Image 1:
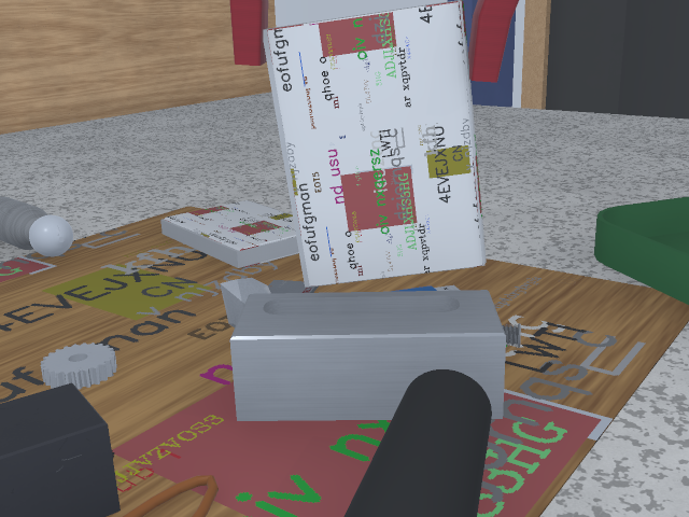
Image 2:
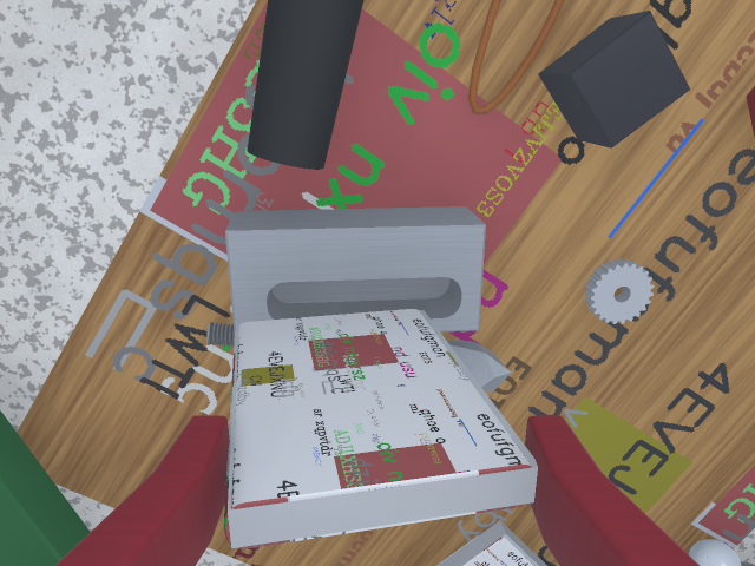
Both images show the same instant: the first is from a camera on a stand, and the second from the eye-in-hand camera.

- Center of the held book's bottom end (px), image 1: [395, 271]
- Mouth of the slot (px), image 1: [360, 305]
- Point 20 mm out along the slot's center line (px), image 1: [359, 253]
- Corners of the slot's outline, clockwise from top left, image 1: [266, 298], [456, 295], [461, 312], [260, 315]
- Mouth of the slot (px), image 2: [365, 300]
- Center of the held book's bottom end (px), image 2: [332, 329]
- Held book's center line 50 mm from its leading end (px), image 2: [356, 403]
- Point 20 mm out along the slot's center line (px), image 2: [370, 322]
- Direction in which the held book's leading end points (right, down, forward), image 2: [-0.20, -0.33, 0.92]
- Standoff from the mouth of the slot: 10 mm
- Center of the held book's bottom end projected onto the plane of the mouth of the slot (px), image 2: [331, 318]
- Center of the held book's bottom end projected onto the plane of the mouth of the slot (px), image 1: [395, 298]

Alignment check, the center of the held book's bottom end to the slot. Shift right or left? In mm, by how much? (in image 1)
Left, 13 mm

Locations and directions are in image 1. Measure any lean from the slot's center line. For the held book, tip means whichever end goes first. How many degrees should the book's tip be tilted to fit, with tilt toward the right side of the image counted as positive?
-6°

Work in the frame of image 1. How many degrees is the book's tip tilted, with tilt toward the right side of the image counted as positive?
6°

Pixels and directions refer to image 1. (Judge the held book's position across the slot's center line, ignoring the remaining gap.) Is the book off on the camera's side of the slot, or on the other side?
the other side

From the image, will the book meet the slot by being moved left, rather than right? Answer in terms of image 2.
No
